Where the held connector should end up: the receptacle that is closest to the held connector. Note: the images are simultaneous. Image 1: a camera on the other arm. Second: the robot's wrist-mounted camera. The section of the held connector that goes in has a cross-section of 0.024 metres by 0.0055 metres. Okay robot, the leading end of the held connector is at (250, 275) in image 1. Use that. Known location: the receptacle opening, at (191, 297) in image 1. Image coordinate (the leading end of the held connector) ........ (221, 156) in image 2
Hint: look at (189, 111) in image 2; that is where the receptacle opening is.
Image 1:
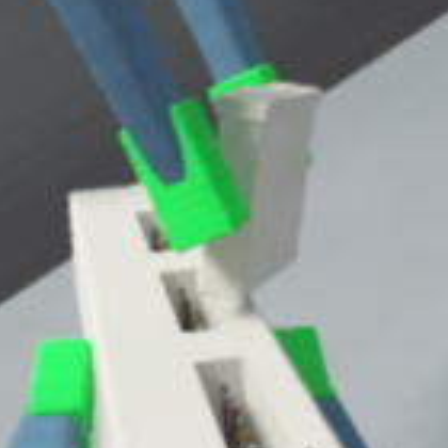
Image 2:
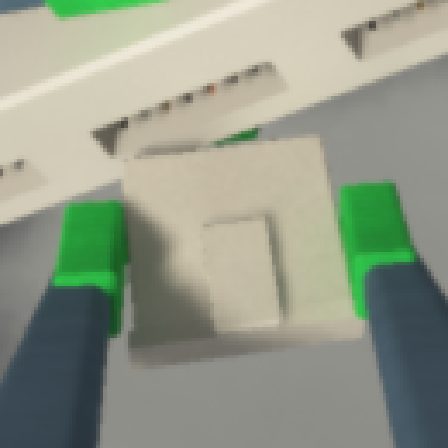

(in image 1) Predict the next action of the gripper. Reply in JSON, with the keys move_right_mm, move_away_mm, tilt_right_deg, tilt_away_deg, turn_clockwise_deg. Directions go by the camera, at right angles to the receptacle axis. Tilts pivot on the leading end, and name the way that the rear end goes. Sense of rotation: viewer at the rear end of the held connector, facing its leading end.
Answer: {"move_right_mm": -7.2, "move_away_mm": -1.3, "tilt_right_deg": -10, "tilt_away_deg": -2, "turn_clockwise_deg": -28}
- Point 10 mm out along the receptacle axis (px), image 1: (186, 216)
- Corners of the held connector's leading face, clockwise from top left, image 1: (195, 292), (257, 253), (297, 261), (241, 302)
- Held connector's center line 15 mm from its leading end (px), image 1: (265, 154)
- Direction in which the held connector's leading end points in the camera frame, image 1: [-0.12, 0.99, 0.06]
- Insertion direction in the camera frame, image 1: [0.06, 0.99, 0.10]
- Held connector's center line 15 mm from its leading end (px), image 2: (238, 276)
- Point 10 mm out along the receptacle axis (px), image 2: (189, 181)
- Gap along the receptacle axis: 1.8 mm
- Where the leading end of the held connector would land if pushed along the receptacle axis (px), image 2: (221, 144)
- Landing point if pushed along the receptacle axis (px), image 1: (251, 290)
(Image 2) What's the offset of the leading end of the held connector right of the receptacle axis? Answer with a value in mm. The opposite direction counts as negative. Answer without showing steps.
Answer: 3.7
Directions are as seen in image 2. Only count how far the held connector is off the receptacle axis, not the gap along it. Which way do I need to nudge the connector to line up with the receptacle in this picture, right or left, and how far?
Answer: Left, 3.7 mm
